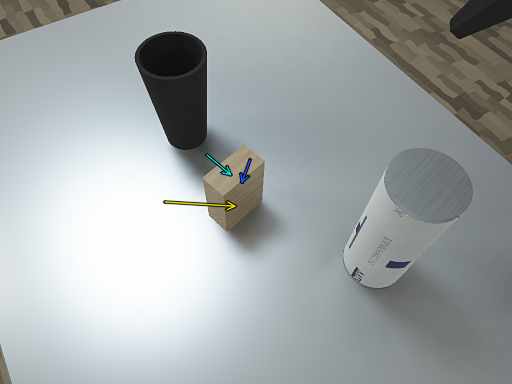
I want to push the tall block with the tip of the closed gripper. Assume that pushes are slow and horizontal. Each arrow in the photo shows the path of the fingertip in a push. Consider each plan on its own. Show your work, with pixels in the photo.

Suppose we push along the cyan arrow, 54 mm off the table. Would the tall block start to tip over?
Center of mass: [235, 190]
Path: [206, 154] to [230, 174]
The push is 54 mm up, and the edge of the base is 12 mm past the center of mass.
Tipping takes table friction over about 0.2, and most tables have more.
Answer: Yes

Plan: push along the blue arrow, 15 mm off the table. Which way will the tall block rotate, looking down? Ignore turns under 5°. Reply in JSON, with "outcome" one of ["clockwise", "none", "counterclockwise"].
Center of mass: [235, 190]
Path: [250, 159] to [241, 182]
The line of the push goes through the center of mass.
That leaves almost no lever to turn it.
Answer: {"outcome": "none"}
